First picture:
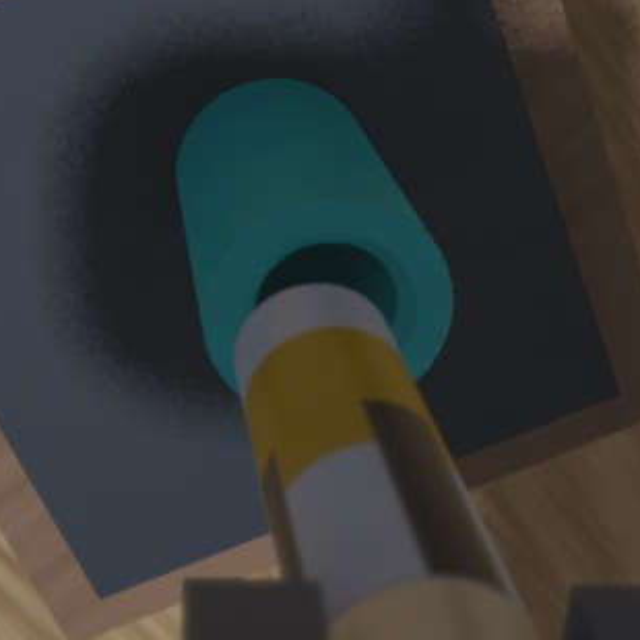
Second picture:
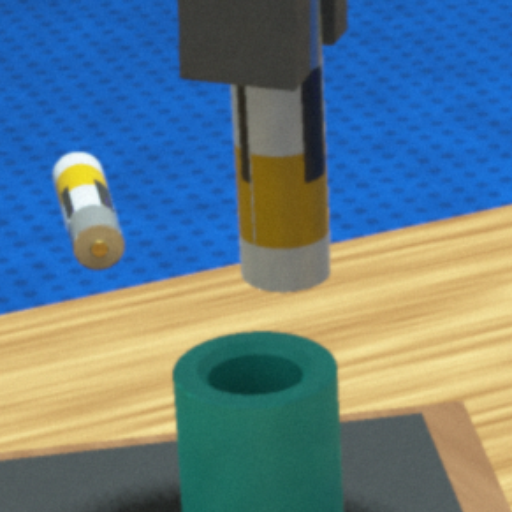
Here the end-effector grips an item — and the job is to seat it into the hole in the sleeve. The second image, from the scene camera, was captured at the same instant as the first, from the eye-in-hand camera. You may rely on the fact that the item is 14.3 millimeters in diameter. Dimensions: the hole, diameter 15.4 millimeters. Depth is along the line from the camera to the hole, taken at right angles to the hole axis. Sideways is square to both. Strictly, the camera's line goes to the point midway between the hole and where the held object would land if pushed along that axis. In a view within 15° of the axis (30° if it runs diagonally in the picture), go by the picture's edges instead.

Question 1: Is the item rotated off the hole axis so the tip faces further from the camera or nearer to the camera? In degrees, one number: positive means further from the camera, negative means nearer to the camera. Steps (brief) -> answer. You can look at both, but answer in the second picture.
If it were straight, the item would be seen about 64° from end-on
It's seen about 64° from end-on
Its back end leans 64 - 64 = 0°
=> 0
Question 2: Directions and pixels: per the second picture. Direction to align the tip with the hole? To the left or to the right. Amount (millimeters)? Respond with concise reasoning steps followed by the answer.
Tip at (286, 274), hole at (254, 367)
Gap along the axis ≈ 14.8 mm
Pushed straight in, it lands at (290, 356)
Its miss has a component of 36.0 px to the right
Scale that way ≈ 6.22 px/mm
Offset = 36.0 / 6.22 = 5.8 mm
=> Left, 5.8 mm
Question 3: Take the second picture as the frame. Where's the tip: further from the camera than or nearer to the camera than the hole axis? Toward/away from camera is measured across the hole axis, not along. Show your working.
The second picture: tip at (286, 274), hole at (254, 367)
The first picture: tip at (312, 352), hole at (329, 315)
Let g be the gap along the axis, d the offset away from the second picture's camera, and s the offset to the right in the second picture
s ≈ 5.8 mm
In the second picture it looks 14.6 mm out along the axis: 0.89 g + 0.46 d = 14.6
In the first picture it looks -2.6 mm across the axis (right is positive): -0.99 d + 0.1 s = -2.6
Solving: g = 14.7 mm, d = 3.2 mm
=> Further
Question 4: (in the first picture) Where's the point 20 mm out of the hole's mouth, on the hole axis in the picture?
(373, 427)
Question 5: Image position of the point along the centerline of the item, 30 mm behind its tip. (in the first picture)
(394, 591)
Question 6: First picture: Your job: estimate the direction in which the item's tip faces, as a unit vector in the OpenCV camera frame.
[-0.07, -0.35, 0.93]
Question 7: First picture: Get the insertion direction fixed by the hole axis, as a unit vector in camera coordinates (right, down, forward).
[-0.07, -0.35, 0.93]
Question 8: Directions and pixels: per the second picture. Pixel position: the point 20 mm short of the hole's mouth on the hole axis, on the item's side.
(248, 255)
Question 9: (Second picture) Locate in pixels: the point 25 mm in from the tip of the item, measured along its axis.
(279, 129)
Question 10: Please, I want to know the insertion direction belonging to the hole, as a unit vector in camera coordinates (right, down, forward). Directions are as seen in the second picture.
[-0.01, 0.87, 0.50]
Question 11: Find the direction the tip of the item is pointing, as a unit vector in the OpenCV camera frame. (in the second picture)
[-0.01, 0.87, 0.50]
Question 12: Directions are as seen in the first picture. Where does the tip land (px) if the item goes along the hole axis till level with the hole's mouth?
(286, 276)
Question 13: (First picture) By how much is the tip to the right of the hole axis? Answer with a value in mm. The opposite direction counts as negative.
-2.8
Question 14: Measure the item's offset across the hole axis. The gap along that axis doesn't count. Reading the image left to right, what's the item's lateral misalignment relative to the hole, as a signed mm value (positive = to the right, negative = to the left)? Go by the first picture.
-2.8 mm
